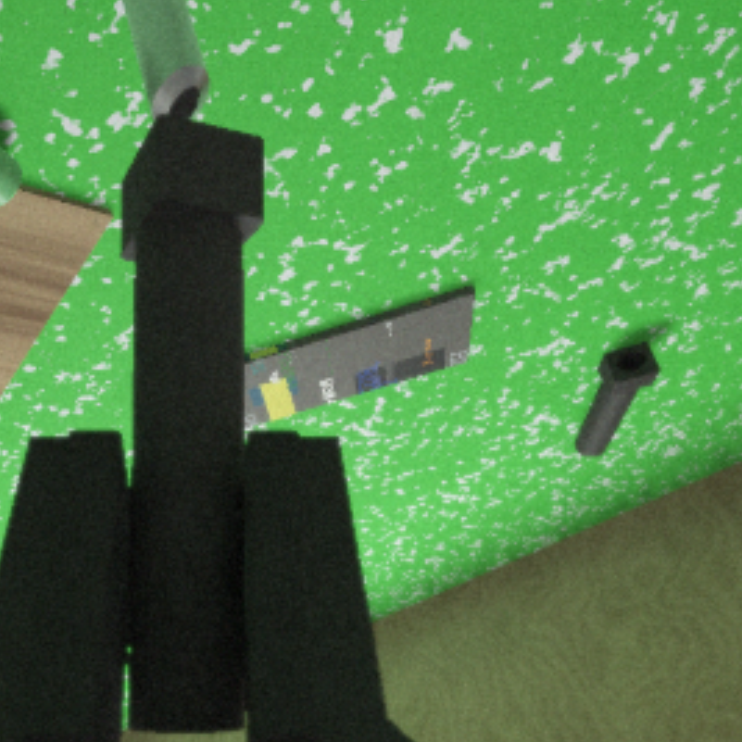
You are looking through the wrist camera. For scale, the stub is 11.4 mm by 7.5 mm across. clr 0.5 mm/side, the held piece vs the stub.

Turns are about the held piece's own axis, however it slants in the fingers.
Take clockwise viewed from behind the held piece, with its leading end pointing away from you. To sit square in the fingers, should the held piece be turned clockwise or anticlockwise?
Anticlockwise

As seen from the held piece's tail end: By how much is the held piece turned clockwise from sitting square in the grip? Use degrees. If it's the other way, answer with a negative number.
22

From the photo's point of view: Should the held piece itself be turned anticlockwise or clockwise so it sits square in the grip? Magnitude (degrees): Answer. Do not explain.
22° anticlockwise

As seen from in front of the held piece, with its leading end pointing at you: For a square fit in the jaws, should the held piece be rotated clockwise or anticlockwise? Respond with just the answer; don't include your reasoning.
Clockwise
